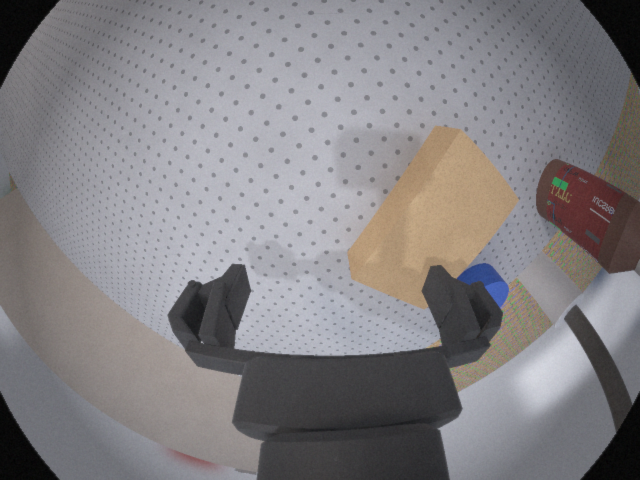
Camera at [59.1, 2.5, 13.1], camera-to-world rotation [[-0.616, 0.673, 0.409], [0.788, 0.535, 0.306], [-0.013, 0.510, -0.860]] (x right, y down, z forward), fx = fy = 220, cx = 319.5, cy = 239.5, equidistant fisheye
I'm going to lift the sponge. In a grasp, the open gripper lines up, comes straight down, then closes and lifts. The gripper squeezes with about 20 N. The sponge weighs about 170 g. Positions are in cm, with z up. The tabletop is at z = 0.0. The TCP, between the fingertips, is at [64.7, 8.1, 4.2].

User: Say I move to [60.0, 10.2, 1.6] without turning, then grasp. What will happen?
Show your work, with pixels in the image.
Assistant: Open fingertips: [330, 218] and [475, 223]
Their height above the table: 1.6 cm
Way in: a finger hits the sponge at [490, 219].
Answer: A finger hits the sponge on the way in.

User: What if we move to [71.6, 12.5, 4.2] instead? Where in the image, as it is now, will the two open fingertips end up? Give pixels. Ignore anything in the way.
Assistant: [261, 352] and [385, 353]

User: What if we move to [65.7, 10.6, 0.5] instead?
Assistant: [285, 270] and [416, 270]

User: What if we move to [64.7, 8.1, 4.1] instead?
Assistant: [248, 276] and [424, 277]

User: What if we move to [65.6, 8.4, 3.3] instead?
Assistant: [249, 279] and [411, 281]
